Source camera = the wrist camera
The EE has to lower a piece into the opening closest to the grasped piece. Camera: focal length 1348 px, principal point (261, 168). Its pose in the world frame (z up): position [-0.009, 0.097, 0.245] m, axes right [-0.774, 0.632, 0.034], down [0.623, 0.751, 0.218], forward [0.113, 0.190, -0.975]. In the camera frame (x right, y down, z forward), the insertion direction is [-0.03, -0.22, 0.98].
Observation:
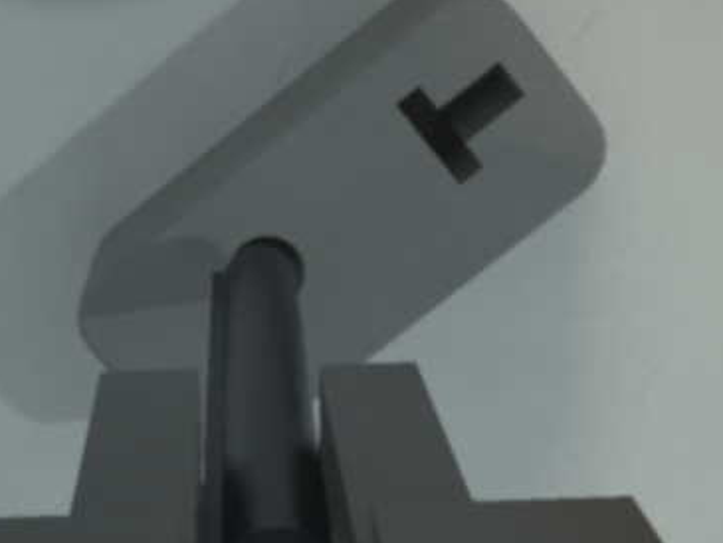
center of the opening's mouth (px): (266, 273)
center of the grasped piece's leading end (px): (259, 279)
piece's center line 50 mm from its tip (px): (267, 410)
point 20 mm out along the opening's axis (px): (271, 311)
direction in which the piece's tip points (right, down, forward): [-0.02, -0.24, 0.97]
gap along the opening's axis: 9.5 mm
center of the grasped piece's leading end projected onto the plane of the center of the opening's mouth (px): (257, 261)

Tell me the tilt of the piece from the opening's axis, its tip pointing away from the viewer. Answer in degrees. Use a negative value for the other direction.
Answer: -1

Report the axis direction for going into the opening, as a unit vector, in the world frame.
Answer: [0.00, 0.00, -1.00]

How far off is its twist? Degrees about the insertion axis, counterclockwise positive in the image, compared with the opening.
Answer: -38

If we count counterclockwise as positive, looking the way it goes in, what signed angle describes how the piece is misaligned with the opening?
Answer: -38°

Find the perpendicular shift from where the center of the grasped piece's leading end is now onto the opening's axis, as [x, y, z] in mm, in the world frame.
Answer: [0.1, 2.4, 0.0]

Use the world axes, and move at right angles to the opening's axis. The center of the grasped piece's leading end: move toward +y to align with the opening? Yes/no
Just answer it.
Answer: yes

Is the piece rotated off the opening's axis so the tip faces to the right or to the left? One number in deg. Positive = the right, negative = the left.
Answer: 1
